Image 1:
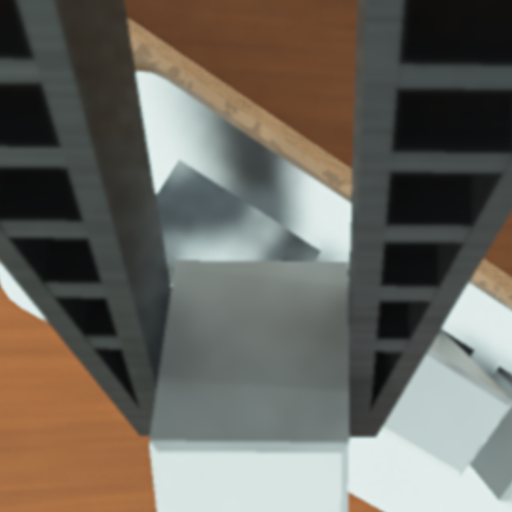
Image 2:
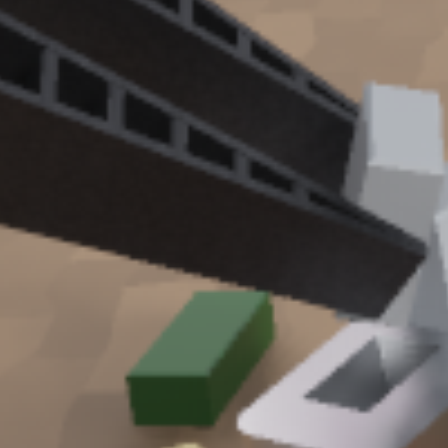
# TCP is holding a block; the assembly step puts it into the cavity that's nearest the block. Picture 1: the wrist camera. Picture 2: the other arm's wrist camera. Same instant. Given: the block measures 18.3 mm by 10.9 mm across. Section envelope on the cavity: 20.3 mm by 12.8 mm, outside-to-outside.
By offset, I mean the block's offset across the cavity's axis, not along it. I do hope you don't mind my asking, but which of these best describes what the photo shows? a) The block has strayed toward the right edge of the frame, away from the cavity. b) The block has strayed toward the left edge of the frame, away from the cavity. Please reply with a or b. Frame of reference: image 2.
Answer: a

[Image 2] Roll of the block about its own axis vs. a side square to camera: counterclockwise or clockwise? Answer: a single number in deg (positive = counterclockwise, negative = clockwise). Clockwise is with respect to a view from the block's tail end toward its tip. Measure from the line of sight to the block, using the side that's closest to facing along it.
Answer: 10
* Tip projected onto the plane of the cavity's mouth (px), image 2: (384, 362)
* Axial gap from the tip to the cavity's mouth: 13.2 mm

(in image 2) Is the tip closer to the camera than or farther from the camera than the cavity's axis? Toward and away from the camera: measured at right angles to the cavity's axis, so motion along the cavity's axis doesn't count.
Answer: Farther
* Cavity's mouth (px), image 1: (221, 251)
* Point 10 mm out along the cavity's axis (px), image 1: (236, 274)

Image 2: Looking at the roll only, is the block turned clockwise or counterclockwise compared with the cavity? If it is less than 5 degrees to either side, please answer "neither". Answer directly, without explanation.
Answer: Counterclockwise

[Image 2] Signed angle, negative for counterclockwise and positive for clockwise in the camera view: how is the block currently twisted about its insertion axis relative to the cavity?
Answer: -37°
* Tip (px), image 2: (368, 286)
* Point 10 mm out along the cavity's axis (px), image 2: (359, 314)

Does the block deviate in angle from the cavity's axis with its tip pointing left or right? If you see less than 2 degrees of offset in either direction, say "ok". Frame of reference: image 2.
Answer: Left

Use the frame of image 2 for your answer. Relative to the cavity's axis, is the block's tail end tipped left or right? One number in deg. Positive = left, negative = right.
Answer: -19
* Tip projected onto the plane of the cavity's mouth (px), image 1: (242, 266)

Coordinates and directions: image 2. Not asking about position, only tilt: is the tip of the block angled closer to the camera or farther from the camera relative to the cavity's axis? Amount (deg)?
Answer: Farther, 16 degrees

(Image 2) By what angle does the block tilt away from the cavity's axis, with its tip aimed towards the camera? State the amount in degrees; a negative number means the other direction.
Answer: -16
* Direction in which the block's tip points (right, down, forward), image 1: [-0.01, -0.68, 0.73]
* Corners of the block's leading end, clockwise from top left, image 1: (183, 261), (341, 263), (340, 332), (188, 330)
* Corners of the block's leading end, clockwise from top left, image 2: (336, 245), (397, 253), (401, 328), (338, 319)
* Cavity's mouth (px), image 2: (372, 372)
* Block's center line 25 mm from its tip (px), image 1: (253, 456)
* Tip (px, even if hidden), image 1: (263, 297)
